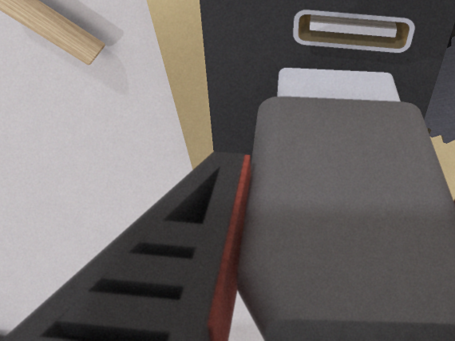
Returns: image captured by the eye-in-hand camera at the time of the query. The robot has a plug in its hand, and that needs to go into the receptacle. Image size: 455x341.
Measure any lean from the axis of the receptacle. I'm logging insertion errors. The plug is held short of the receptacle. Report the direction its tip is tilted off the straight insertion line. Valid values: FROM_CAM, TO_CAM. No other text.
FROM_CAM
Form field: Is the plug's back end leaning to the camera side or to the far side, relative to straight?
The back end leans 4° to the camera side.
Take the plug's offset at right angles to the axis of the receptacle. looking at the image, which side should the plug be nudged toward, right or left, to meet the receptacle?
right
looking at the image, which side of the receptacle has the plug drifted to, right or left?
left
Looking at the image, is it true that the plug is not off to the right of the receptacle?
Yes
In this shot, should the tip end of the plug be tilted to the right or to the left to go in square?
It should be tilted to the right.
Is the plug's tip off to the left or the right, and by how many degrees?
The left, 4°
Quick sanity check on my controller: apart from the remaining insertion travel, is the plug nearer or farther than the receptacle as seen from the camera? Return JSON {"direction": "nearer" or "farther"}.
{"direction": "farther"}
